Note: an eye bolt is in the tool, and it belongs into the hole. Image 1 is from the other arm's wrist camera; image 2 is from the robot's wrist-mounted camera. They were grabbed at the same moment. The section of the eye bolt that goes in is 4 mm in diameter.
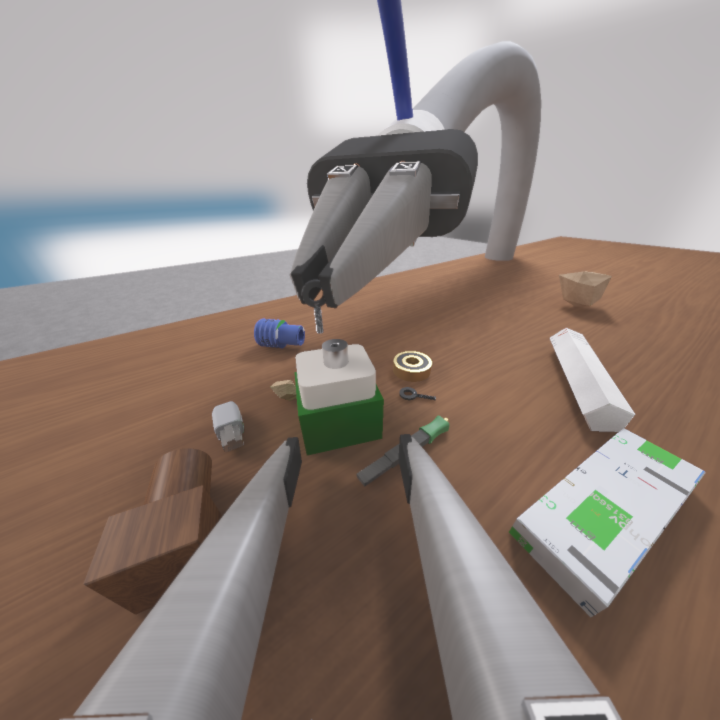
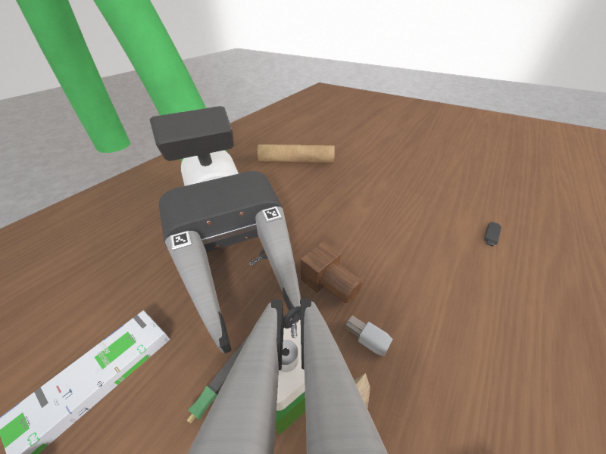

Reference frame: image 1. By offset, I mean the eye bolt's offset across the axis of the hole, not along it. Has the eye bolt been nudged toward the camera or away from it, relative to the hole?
Toward it

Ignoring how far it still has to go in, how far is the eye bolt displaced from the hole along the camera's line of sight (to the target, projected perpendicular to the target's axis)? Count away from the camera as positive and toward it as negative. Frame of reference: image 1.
-2.1 mm
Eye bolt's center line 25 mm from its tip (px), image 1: (315, 288)

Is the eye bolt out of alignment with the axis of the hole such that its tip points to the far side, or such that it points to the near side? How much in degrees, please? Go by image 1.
0°
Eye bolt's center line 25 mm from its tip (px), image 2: (292, 314)
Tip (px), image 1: (320, 332)
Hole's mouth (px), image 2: (285, 351)
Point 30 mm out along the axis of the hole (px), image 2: (282, 329)
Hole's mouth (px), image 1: (334, 345)
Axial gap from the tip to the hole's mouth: 10.4 mm
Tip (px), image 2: (294, 335)
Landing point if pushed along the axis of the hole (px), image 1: (322, 348)
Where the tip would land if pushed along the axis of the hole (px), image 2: (294, 342)

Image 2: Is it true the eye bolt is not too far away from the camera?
No

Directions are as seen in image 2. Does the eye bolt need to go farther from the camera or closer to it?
Closer to the camera, by 5.0 mm.
